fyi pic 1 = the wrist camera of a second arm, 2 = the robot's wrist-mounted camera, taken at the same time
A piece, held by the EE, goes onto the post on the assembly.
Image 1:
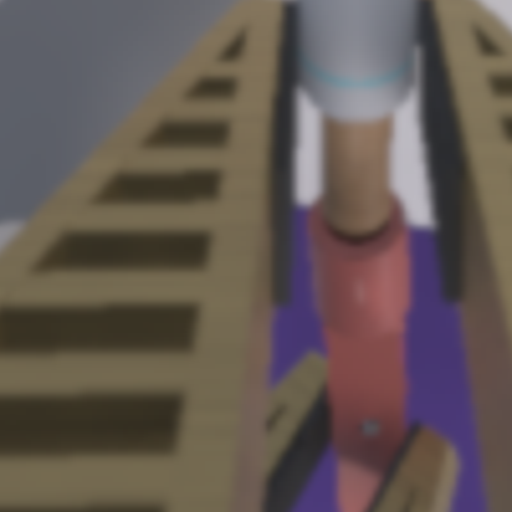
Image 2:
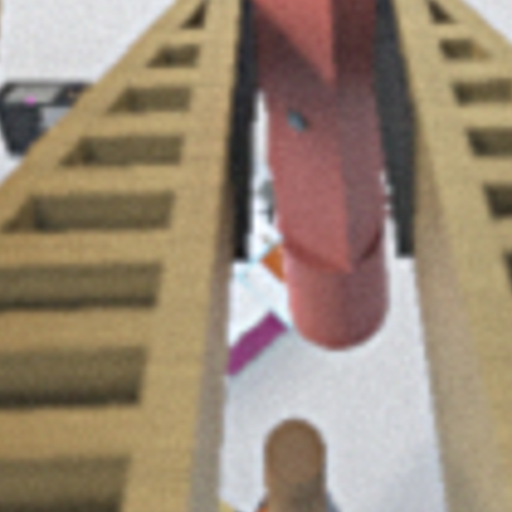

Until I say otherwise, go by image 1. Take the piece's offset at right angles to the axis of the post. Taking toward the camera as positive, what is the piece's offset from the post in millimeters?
-12.0 mm
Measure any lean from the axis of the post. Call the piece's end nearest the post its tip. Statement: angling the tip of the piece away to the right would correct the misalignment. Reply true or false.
true
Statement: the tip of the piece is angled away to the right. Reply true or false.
false
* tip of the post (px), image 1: [355, 203]
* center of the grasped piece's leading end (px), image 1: [356, 216]
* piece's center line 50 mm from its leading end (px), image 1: [371, 433]
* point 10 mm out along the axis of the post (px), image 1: [355, 257]
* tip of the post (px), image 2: [294, 450]
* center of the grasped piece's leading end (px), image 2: [339, 302]
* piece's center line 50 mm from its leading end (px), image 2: [316, 36]
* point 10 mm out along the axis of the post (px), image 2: [292, 410]
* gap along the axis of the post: 17.3 mm
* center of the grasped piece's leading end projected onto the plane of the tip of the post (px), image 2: [339, 374]
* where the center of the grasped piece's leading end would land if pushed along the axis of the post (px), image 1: [357, 127]
